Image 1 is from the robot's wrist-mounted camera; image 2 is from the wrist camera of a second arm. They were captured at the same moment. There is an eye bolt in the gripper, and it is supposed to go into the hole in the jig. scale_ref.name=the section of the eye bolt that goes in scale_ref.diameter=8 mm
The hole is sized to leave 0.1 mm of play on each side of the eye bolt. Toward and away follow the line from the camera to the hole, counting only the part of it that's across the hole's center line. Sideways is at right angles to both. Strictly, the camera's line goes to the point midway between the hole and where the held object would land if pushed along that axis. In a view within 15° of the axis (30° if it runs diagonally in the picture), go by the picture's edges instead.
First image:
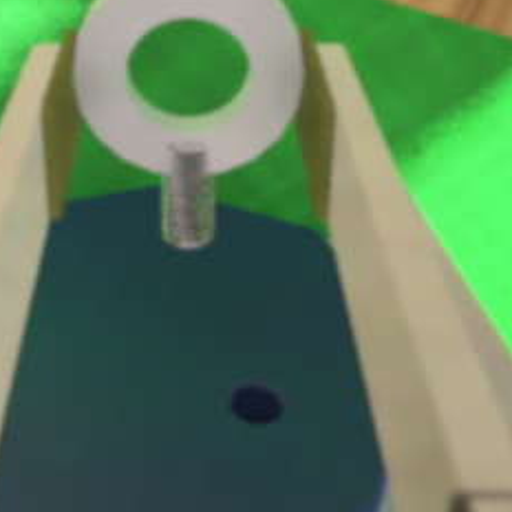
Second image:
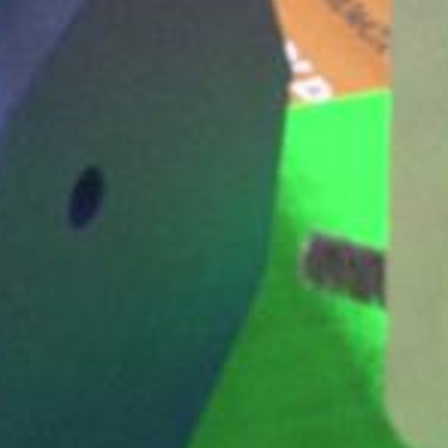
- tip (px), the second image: [308, 256]
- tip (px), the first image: [188, 234]
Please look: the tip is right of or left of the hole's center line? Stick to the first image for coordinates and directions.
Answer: left
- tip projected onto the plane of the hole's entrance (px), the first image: [180, 359]
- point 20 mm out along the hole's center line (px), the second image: [223, 241]
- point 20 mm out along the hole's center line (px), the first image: [268, 304]
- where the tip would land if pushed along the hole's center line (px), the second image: [140, 205]
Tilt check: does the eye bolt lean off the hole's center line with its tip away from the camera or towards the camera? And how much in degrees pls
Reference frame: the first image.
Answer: 1° towards
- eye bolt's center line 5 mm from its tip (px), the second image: [344, 267]
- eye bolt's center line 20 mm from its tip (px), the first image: [188, 119]
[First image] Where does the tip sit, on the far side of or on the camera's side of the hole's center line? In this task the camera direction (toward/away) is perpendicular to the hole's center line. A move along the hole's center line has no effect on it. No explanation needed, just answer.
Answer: far side
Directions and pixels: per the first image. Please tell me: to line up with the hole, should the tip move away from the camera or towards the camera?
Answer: towards
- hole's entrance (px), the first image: [256, 402]
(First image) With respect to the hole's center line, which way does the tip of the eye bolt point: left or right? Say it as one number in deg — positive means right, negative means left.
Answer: 3
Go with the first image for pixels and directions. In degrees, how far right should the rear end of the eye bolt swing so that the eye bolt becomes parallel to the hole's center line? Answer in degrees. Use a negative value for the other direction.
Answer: 3
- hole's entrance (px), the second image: [87, 198]
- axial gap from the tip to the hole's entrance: 26 mm
